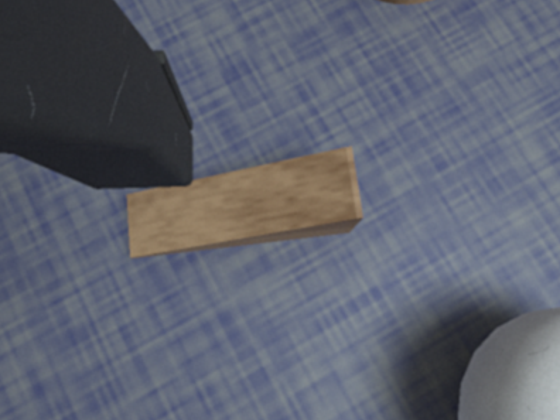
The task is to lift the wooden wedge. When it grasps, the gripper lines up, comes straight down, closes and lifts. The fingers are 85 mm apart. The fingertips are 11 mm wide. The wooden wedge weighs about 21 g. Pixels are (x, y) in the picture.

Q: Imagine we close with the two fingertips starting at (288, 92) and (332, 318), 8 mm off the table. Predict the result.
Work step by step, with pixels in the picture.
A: Way in: clear.
The fingers overlap it by 22 mm from their tips.
Width at the pads: 23 mm
Once gripped, the pads press on it head-on.
Weight: about 21 g
Center of mass: (267, 205), 16 mm horizontally from the middle of where it's gripped
The pads can hold that.
Answer: It's held firmly, and lifts cleanly.
